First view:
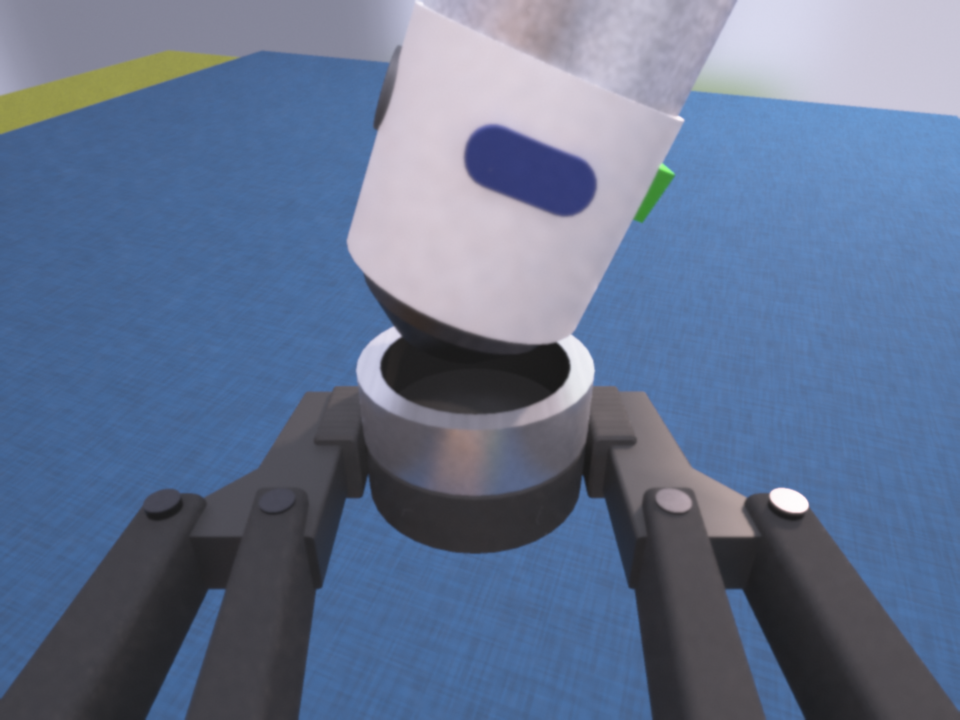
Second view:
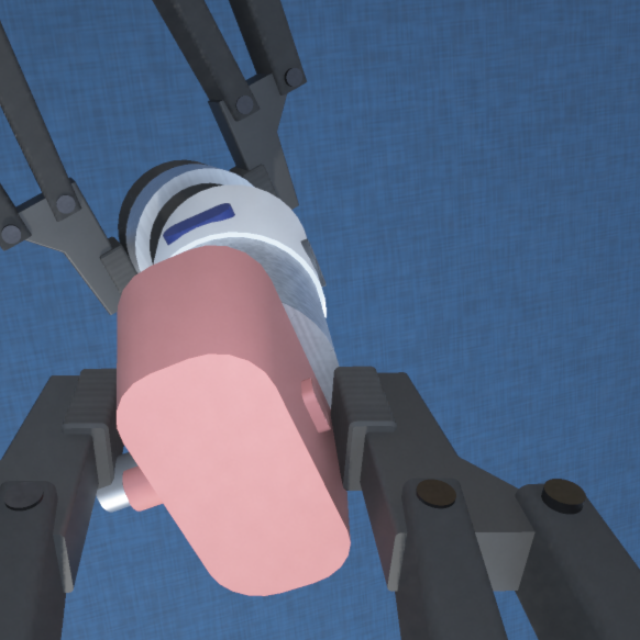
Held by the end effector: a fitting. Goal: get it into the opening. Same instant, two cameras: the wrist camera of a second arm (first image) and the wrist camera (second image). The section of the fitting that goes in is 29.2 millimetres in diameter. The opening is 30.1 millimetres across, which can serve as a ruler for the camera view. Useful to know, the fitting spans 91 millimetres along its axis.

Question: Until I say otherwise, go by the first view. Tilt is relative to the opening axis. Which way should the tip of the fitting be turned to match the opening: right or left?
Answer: Right
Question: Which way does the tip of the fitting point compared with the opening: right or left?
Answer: Left
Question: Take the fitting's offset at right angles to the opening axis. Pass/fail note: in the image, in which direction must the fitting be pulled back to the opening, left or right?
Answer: Right
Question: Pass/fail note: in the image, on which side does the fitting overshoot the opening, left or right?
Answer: Left
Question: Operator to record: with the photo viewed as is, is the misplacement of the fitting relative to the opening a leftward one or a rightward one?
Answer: Leftward
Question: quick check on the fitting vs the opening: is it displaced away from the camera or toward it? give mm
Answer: away from the camera, 2.3 mm
